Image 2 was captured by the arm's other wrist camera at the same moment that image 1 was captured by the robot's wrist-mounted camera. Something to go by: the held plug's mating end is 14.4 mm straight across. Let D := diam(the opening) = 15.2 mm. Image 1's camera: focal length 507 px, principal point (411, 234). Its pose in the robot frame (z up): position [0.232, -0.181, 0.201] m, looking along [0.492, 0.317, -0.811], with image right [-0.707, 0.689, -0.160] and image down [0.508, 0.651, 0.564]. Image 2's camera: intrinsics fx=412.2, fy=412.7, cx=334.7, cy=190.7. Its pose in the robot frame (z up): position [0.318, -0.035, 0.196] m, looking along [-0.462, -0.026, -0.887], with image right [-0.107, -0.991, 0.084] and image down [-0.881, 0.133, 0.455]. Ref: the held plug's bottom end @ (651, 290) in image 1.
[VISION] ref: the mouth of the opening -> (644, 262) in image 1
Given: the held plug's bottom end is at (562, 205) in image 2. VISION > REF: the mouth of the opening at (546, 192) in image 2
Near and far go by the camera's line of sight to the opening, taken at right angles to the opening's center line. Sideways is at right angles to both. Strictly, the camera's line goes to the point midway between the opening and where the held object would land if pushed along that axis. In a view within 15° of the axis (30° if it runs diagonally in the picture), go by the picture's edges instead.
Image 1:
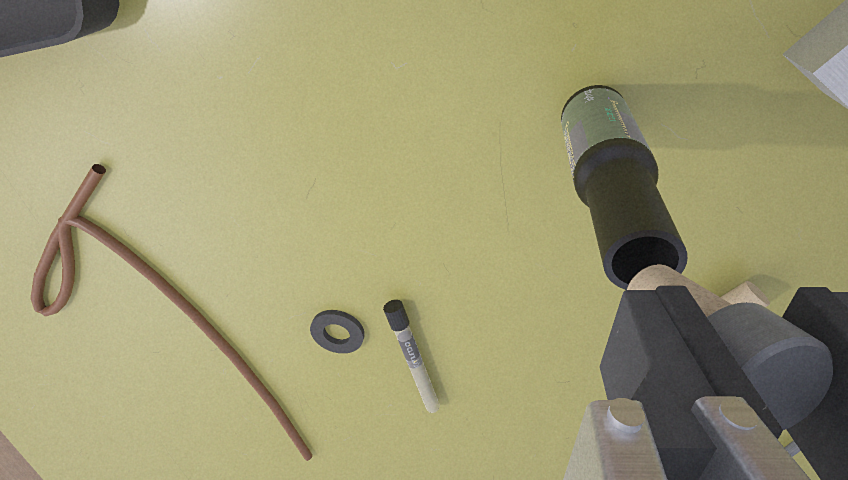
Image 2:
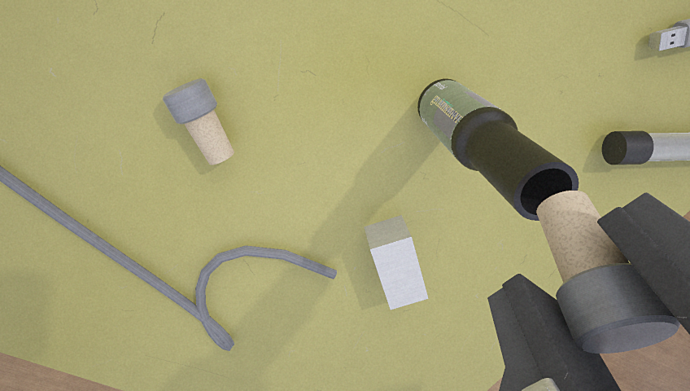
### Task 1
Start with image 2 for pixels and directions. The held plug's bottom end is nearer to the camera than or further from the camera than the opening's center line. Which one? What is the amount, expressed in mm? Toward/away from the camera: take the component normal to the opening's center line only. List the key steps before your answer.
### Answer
Image 2: tip at (562, 205), opening at (546, 192)
Image 1: tip at (651, 290), opening at (644, 262)
Let g be the gap along the axis, d the offset away from image 2's camera, and s the offset downward in image 2
s ≈ 0.0 mm
In image 2 it looks 5.2 mm out along the axis: 0.66 g + 0.75 d = 5.2
In image 1 it looks 6.5 mm out along the axis: 0.63 g - 0.68 d + 0.36 s = 6.5
Solving: g = 9.1 mm, d = -1.1 mm
Final answer: 1.1 mm nearer
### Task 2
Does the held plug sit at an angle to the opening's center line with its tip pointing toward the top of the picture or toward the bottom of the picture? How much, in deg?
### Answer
19° up
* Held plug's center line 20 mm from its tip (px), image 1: (714, 338)
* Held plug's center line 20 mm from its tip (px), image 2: (595, 272)
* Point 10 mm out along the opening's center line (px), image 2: (566, 209)
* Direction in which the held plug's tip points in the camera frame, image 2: [-0.04, -0.77, 0.64]
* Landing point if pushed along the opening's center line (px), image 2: (543, 190)
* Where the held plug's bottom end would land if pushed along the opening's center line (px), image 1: (643, 265)
